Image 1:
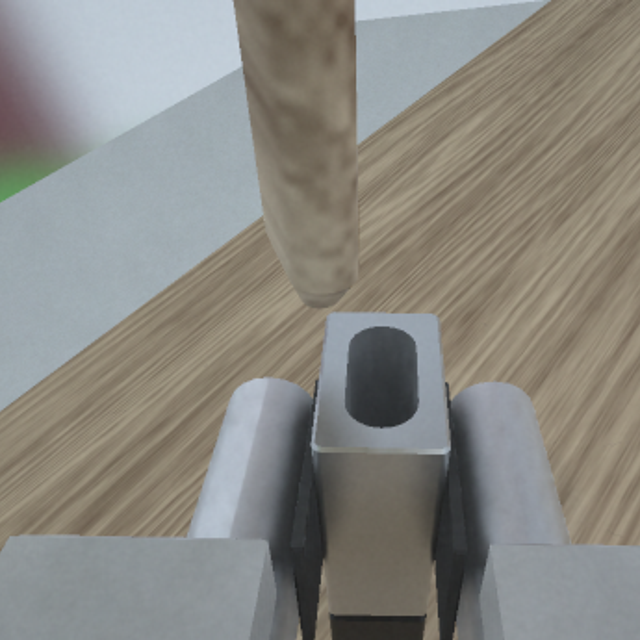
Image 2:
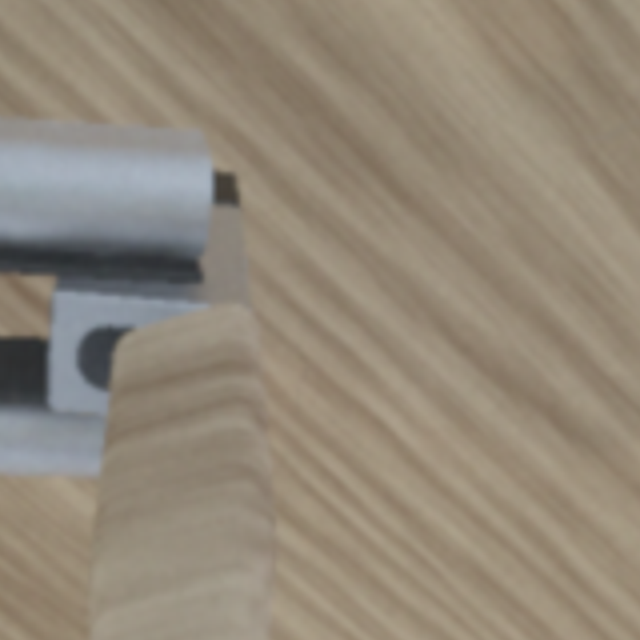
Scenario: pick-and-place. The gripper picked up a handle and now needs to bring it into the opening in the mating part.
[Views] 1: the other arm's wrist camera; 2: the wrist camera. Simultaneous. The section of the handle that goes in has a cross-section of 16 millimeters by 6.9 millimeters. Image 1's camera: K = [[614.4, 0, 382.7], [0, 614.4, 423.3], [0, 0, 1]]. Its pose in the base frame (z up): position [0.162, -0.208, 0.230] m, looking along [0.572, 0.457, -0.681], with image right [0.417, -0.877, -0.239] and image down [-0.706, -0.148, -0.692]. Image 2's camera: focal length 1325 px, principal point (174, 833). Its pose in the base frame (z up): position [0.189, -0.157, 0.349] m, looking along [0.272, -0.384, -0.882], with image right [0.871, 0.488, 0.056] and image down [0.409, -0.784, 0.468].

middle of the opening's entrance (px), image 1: (382, 372)
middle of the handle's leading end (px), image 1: (313, 282)
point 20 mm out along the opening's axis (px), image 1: (385, 206)
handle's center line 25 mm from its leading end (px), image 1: (290, 5)
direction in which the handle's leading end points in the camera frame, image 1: [-0.01, 0.67, 0.74]
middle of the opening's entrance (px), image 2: (148, 362)
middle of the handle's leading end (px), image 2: (187, 333)
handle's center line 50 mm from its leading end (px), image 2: (181, 578)
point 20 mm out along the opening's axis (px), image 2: (145, 440)
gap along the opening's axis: 9.4 mm
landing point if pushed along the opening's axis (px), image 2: (186, 300)
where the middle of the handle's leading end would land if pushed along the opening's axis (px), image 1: (318, 350)

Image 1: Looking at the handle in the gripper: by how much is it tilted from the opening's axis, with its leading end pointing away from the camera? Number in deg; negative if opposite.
1

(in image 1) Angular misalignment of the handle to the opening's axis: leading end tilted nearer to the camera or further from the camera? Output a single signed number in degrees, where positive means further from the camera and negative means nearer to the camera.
1

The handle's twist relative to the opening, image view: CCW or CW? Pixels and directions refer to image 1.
CCW

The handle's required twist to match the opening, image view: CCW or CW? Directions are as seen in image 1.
CW

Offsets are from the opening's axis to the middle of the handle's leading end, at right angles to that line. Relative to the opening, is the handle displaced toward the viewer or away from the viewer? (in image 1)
Away from the viewer
